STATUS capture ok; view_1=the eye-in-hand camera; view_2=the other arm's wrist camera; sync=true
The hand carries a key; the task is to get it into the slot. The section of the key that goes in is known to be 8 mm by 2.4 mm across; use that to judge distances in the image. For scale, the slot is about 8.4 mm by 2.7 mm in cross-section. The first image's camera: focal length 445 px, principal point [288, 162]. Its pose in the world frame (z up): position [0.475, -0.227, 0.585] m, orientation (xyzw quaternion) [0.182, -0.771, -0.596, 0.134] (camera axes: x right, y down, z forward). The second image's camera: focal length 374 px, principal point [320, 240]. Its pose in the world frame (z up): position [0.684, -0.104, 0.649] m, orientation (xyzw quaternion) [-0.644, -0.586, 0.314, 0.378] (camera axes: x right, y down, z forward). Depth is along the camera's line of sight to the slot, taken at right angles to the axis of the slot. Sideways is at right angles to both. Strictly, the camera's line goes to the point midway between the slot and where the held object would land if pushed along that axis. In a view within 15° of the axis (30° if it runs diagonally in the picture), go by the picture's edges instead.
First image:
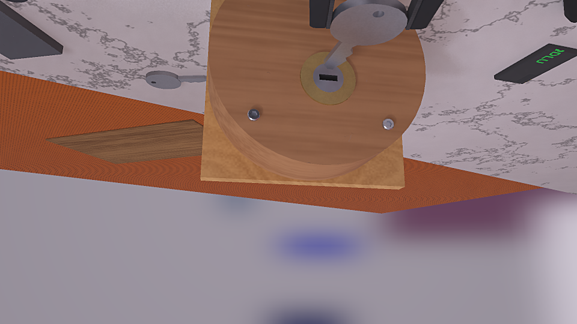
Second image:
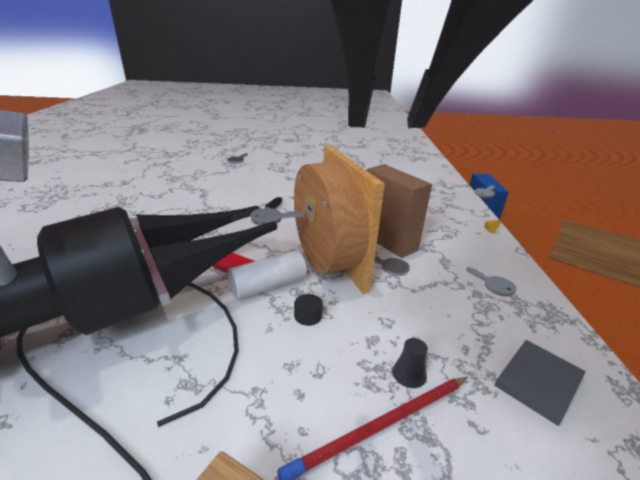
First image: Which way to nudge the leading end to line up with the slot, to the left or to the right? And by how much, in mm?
2 mm right
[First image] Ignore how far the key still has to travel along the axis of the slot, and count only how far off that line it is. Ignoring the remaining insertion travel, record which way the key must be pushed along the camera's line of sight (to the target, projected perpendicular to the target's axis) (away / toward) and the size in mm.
Toward, 3 mm
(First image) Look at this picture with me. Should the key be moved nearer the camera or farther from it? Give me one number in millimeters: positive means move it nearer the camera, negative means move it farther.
+3 mm
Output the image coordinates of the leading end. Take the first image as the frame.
[329, 66]
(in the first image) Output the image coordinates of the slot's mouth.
[328, 77]
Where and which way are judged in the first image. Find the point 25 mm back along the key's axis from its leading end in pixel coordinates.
[354, 38]
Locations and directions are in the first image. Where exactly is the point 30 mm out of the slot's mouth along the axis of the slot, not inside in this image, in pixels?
[349, 43]
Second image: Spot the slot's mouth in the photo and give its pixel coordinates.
[309, 208]
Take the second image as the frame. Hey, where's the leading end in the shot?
[306, 212]
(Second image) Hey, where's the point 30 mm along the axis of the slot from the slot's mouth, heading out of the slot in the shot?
[278, 213]
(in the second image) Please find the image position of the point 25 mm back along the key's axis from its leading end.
[279, 215]
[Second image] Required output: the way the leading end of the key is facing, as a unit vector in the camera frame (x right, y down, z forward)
[0.96, -0.11, 0.26]
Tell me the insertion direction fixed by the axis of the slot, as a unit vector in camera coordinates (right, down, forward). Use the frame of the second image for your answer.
[0.92, -0.17, 0.35]
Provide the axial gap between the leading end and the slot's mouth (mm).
3
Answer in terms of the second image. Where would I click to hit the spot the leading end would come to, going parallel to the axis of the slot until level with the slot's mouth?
[309, 212]
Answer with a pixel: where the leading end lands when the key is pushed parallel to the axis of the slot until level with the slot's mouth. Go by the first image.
[327, 70]
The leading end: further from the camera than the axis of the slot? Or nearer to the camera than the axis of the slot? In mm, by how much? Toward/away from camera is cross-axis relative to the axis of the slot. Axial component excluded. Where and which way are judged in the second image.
2 mm further
